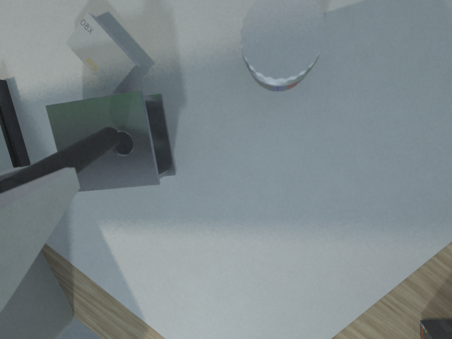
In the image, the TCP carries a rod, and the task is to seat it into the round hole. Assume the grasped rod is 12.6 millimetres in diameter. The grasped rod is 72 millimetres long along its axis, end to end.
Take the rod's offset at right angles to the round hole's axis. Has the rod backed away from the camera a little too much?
Yes
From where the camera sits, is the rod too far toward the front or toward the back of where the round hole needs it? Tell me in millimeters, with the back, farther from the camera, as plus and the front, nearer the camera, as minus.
+2.0 mm
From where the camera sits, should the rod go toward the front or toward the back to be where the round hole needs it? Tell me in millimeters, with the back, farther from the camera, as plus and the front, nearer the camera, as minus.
-2.0 mm
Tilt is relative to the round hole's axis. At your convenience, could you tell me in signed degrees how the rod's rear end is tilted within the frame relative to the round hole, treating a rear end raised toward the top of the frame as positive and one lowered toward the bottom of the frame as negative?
-12°
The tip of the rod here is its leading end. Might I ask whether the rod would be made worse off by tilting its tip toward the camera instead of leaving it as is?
No
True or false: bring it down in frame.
True
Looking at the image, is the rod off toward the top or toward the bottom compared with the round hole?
It's off toward the top of the image.
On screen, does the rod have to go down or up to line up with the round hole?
Down
